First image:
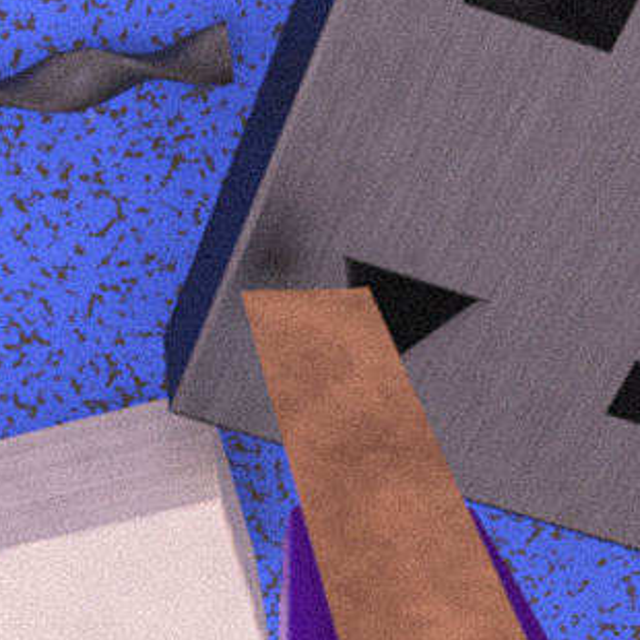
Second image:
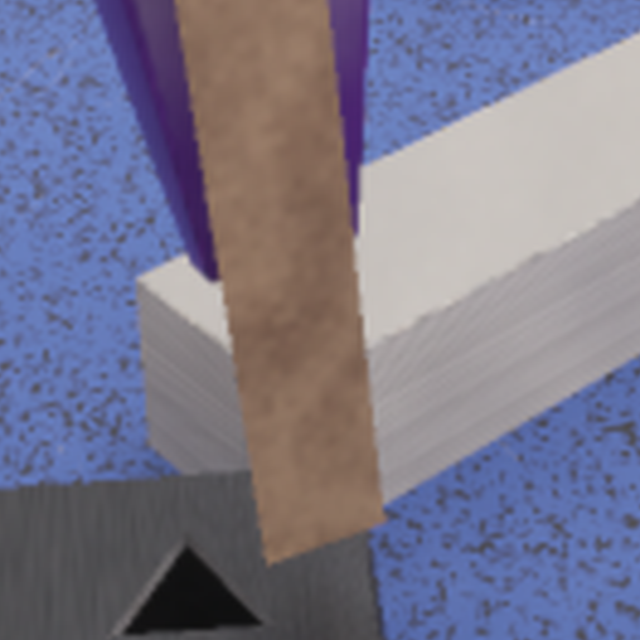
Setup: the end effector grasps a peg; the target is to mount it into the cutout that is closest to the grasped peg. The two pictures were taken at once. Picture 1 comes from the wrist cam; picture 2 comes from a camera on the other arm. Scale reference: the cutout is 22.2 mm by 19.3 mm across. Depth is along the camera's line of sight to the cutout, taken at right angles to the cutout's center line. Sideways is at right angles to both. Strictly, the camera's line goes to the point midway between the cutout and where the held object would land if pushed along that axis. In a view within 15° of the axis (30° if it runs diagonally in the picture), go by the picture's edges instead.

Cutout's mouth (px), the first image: [398, 318]
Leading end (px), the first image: [301, 321]
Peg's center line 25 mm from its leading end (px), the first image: [335, 419]
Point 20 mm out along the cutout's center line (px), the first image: [426, 374]
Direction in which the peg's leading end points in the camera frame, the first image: [-0.04, -0.54, 0.84]
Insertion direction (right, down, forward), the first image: [0.02, -0.43, 0.90]
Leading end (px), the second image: [311, 523]
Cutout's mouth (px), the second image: [190, 596]
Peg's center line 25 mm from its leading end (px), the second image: [292, 387]
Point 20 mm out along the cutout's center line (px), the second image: [183, 502]
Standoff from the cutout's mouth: 14 mm
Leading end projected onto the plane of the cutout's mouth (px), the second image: [311, 586]
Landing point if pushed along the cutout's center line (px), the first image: [289, 285]

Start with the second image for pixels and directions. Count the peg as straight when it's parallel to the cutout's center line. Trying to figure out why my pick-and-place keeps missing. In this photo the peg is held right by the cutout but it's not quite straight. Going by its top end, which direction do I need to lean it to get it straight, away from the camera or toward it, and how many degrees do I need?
Toward the camera, 6°

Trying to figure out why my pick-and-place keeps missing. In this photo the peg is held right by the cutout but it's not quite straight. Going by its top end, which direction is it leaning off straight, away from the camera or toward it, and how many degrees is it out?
Away from the camera, 6°

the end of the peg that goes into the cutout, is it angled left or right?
right

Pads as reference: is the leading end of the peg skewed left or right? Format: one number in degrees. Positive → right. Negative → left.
2

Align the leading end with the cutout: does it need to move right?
No

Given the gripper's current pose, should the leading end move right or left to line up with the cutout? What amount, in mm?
19 mm left

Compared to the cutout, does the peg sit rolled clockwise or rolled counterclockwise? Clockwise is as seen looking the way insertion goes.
Counterclockwise

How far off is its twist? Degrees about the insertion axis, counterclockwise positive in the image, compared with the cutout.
+18

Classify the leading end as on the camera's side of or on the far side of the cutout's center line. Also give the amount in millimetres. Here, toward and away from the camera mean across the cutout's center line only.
1 mm to the far side
